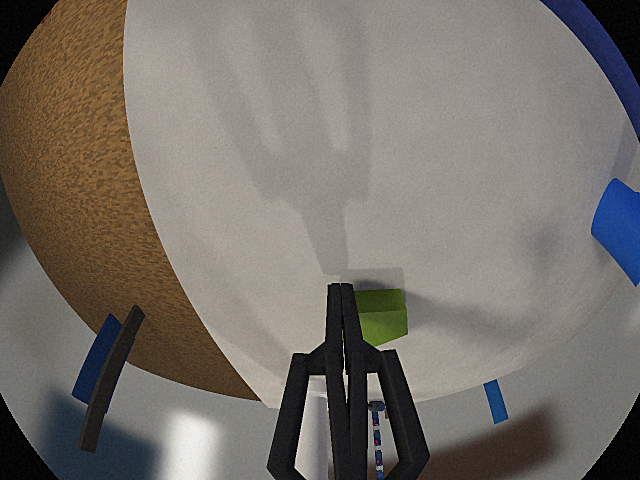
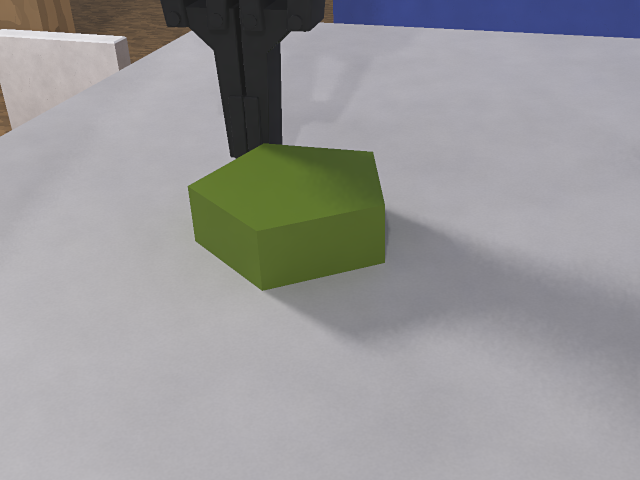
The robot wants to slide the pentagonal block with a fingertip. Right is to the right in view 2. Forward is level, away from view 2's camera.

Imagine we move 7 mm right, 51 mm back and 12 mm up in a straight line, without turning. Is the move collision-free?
No.
